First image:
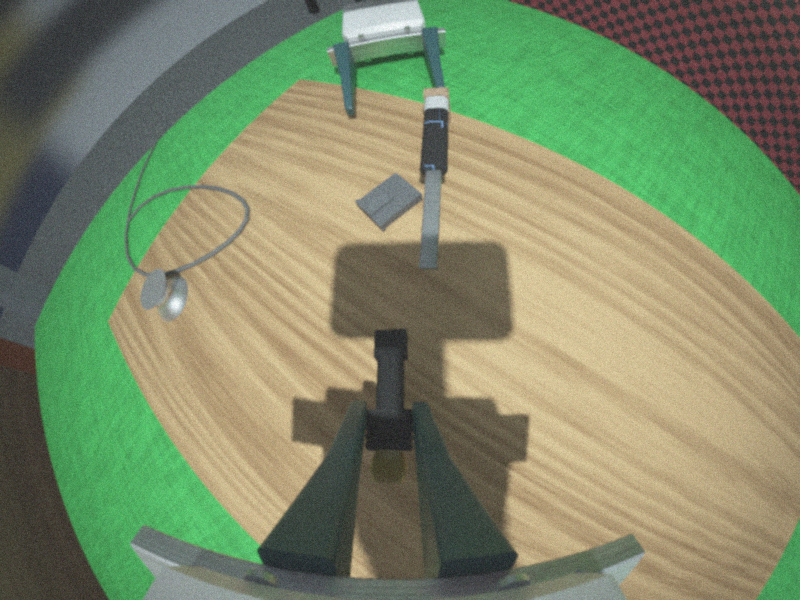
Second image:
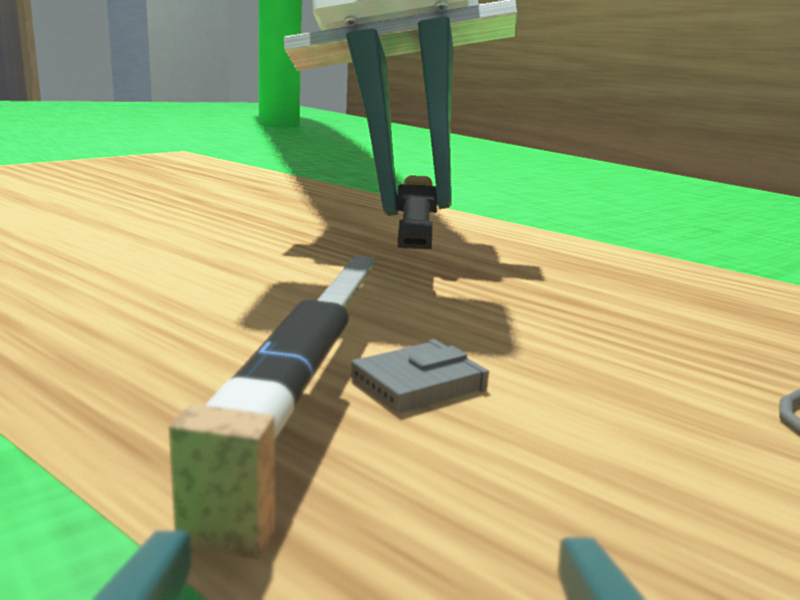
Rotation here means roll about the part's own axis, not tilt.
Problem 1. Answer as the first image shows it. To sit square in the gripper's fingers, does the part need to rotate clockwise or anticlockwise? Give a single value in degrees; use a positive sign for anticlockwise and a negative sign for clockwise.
-11
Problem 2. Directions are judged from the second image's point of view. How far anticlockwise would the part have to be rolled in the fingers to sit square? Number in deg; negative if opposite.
+11
